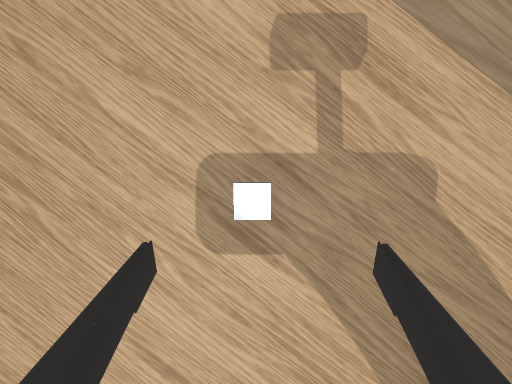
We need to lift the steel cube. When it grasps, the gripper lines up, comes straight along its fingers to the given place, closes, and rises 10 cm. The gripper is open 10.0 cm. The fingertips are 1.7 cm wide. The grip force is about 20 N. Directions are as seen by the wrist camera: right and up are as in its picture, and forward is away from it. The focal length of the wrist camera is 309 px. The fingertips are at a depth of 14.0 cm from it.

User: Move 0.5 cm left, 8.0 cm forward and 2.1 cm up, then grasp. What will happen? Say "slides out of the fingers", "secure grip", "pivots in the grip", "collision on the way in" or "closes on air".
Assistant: secure grip
